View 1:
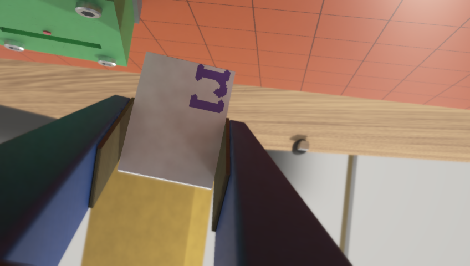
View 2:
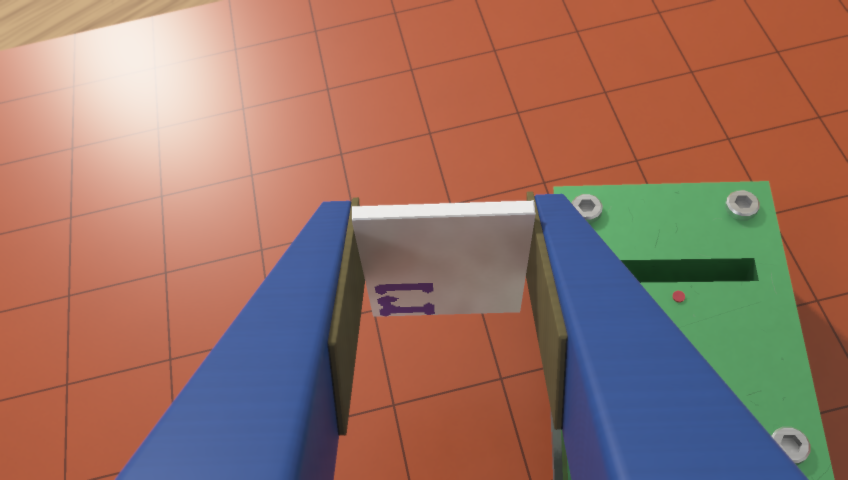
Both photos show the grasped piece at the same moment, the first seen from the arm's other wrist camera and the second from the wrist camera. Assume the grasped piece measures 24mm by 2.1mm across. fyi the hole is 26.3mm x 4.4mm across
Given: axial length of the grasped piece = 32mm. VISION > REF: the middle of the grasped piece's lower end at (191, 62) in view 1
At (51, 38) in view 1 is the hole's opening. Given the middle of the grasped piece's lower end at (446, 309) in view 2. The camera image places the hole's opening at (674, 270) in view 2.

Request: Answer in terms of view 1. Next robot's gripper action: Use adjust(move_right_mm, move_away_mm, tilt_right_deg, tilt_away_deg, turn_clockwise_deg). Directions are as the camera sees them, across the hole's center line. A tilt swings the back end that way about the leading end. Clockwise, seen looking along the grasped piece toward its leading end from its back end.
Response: adjust(-36.8, 11.8, 4, 4, 3)
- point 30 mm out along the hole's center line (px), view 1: (30, 147)
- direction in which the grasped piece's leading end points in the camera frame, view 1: [0.18, -0.96, 0.21]
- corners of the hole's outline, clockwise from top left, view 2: (593, 260), (754, 258), (758, 281), (595, 283)
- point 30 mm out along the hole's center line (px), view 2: (706, 159)
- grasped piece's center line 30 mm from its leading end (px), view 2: (443, 217)
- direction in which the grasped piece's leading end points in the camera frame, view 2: [0.03, 0.48, 0.88]
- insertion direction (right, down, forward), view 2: [0.10, 0.54, 0.84]
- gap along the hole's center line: 2.1 mm
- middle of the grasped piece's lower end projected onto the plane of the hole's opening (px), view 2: (447, 314)
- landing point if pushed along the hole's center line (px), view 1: (192, 55)
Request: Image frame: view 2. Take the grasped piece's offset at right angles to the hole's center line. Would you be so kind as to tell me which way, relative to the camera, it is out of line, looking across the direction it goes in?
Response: Toward the camera
